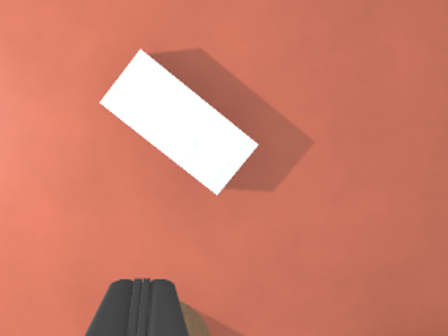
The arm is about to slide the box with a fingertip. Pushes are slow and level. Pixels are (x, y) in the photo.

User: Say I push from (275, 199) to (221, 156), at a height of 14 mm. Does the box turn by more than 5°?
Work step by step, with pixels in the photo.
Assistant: In the photo, it goes mostly left.
The center of mass is at (179, 123).
The push's line passes through the center of mass.
Pushing left, through the center of mass, slides it with almost no turn.
Answer: No.
